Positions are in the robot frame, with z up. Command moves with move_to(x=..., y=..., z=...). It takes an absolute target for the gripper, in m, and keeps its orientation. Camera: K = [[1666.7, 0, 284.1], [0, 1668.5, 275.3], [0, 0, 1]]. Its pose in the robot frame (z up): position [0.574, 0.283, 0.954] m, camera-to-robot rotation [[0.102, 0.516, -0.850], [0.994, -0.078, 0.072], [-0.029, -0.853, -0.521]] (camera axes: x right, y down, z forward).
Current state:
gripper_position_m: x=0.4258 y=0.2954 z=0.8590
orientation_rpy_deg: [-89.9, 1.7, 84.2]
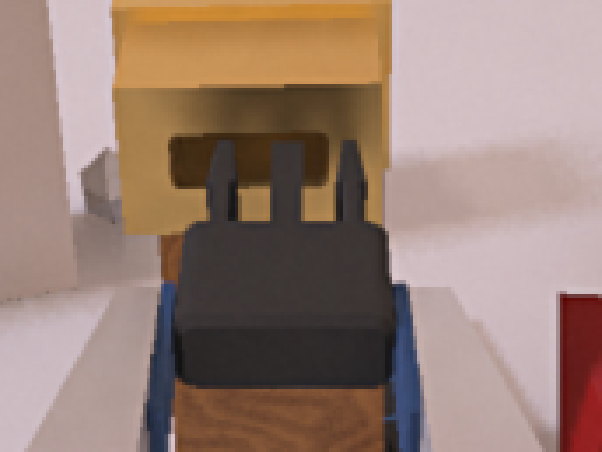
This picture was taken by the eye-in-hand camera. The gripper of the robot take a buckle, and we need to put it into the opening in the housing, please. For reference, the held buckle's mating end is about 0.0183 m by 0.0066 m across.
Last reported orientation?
[-89.9, 1.7, 84.2]
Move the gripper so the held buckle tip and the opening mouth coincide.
move_to(x=0.4248, y=0.2909, z=0.8593)
